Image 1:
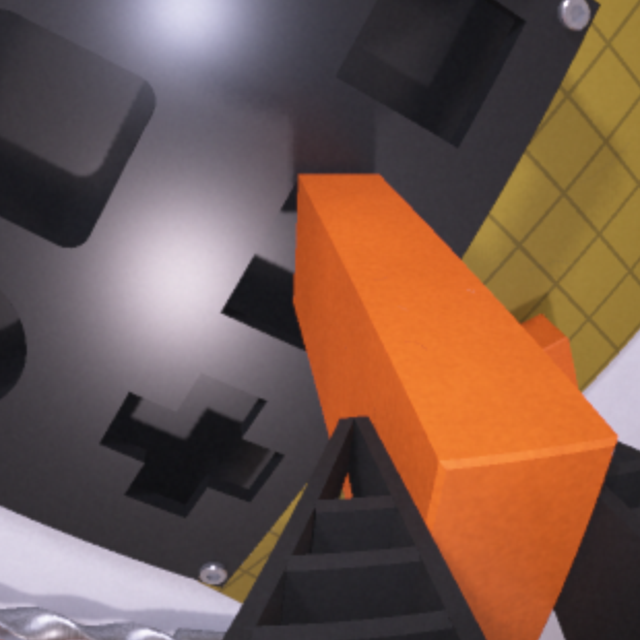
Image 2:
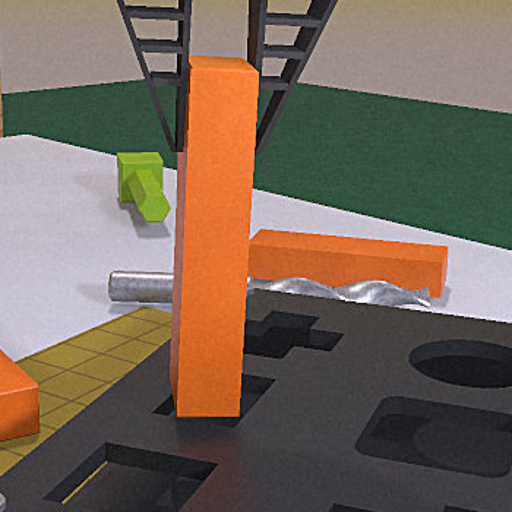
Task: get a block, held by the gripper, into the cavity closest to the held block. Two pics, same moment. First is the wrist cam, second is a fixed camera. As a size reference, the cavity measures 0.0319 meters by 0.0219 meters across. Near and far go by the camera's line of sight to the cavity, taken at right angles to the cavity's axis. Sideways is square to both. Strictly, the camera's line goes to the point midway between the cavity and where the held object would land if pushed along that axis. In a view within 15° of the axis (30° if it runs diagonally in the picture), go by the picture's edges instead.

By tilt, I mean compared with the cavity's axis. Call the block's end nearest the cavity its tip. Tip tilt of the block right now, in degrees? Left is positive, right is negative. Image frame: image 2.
+2°
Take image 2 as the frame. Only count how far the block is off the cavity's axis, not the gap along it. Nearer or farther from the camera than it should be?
nearer
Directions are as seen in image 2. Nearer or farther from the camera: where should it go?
farther
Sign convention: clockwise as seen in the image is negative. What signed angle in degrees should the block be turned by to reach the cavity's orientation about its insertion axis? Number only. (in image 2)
-28
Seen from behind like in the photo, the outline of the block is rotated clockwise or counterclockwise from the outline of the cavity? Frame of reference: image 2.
counterclockwise
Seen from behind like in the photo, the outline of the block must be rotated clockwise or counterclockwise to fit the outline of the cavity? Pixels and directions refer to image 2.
clockwise
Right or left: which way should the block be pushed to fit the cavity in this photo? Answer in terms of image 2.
It should be pushed to the right.
